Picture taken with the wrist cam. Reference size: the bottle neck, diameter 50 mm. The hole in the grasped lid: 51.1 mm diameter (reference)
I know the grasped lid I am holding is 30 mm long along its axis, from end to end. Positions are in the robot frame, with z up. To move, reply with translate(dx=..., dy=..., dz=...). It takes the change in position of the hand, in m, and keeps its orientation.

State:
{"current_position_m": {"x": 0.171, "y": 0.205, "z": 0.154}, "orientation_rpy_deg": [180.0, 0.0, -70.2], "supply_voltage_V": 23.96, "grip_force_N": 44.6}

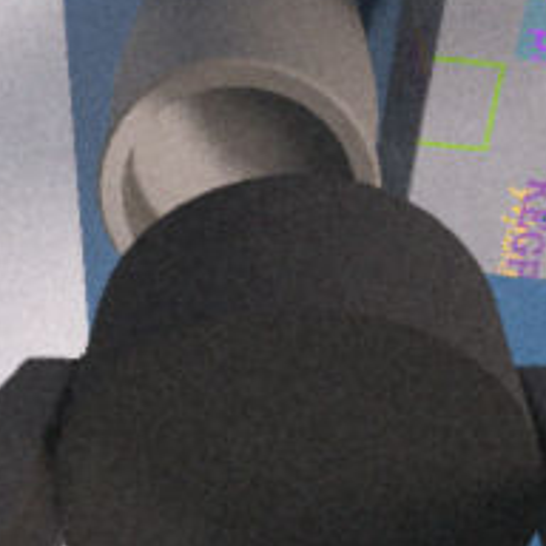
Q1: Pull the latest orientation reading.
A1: [180.0, 0.0, -70.2]

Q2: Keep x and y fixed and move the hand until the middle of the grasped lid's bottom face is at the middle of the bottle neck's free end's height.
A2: translate(dx=0.000, dy=0.000, dz=-0.048)
